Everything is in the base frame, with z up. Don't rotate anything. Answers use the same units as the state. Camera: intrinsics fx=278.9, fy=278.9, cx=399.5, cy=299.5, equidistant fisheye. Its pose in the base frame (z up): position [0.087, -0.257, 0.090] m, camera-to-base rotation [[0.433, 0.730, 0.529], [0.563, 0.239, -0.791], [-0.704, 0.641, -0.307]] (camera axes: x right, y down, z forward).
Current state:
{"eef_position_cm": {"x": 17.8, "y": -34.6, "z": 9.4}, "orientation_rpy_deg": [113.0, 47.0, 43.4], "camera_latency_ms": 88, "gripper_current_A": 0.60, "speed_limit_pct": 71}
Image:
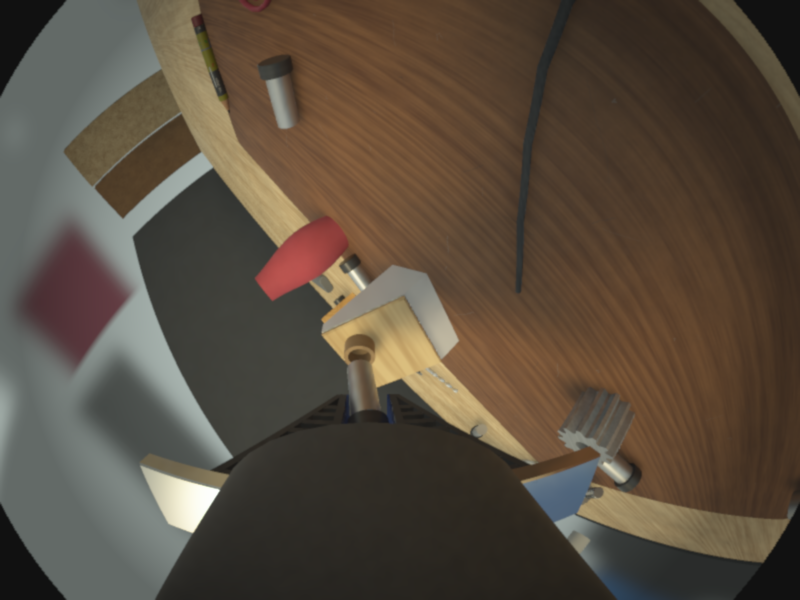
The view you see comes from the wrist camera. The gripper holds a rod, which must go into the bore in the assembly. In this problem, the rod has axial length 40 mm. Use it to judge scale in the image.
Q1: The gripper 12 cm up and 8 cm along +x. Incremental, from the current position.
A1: {"x": 8.0, "y": 0.0, "z": 12.0}
